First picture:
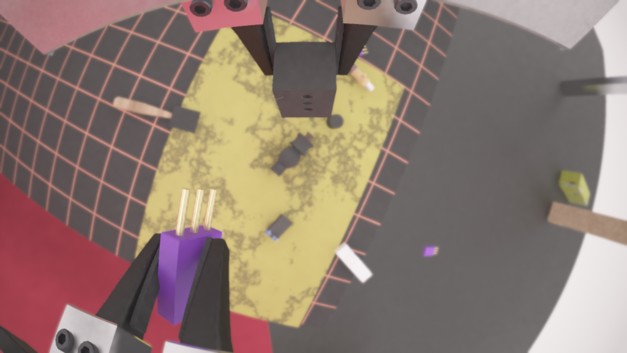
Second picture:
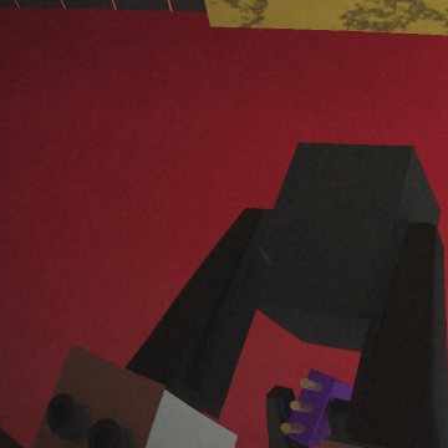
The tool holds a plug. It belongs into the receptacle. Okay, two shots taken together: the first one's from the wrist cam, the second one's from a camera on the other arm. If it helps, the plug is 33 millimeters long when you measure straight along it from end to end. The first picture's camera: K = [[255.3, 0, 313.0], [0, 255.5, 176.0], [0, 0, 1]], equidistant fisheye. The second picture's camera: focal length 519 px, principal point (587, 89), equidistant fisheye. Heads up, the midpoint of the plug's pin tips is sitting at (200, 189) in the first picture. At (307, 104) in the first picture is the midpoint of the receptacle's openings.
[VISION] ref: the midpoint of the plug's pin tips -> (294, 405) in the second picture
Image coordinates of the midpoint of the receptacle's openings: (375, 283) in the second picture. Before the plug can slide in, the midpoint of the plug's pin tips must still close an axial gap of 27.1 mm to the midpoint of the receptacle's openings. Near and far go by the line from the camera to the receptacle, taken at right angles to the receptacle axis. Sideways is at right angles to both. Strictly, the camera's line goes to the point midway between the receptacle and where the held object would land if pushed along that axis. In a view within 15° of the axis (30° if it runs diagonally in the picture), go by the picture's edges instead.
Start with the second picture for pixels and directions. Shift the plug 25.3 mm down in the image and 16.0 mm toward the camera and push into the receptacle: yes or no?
No. That move goes the wrong way. Swing the plug's back end 15° toward the camera, pivoting on its tip. Roll it 15° clockwise, as seen from its back end. Move the plug 25.3 mm up in the image and 16.0 mm toward the camera. Then push it straight in.

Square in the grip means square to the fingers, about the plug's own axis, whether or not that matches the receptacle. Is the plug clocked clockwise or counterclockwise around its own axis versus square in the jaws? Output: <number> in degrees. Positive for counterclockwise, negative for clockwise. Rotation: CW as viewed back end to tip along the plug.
16

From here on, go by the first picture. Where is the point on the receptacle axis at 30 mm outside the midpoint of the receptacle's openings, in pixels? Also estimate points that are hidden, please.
(306, 203)

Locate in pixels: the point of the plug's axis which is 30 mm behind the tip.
(186, 299)

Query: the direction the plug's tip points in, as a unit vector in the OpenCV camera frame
[0.23, -0.97, -0.01]

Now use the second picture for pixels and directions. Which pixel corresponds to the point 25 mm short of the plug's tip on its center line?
(325, 409)

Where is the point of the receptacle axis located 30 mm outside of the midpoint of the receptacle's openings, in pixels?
(429, 343)

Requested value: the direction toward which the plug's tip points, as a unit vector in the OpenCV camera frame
[0.23, -0.59, -0.78]

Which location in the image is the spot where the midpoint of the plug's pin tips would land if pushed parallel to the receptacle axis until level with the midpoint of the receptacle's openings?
(211, 365)

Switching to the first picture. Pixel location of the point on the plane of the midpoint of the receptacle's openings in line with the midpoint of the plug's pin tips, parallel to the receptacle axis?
(210, 82)
